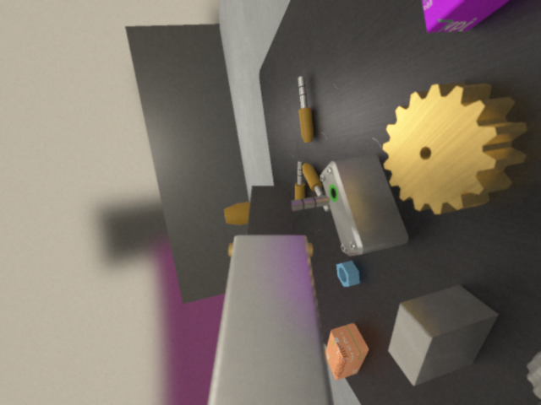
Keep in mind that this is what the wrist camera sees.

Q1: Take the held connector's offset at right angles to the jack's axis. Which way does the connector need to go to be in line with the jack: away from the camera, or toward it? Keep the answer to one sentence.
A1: It needs to go away from the camera.

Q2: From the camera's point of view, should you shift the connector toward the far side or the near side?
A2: The far side

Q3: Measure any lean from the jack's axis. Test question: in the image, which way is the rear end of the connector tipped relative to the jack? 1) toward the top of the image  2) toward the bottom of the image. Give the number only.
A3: 1

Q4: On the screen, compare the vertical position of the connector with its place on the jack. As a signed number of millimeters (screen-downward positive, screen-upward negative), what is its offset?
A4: +3.6 mm

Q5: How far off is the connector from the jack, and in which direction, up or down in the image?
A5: 3.6 mm down
